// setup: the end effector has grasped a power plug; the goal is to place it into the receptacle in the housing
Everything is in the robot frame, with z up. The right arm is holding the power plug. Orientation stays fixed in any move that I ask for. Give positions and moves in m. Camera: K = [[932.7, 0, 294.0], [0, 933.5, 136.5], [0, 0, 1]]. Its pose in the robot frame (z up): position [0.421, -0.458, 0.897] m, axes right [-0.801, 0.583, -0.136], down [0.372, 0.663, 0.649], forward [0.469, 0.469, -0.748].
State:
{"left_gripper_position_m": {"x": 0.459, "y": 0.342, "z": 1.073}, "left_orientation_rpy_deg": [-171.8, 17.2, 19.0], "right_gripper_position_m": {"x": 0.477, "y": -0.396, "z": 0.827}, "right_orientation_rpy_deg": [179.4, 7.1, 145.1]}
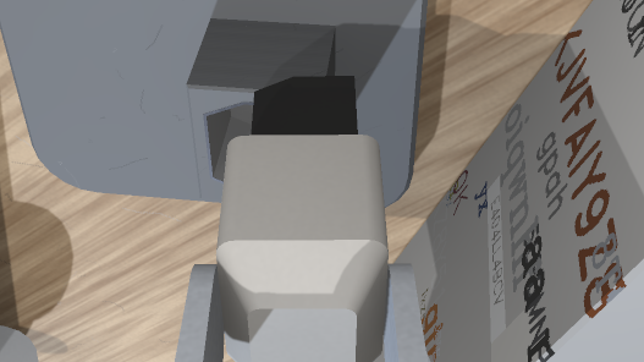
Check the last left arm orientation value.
[-171.8, 17.2, 19.0]
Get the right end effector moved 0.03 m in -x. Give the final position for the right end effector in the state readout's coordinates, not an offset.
{"x": 0.447, "y": -0.396, "z": 0.827}
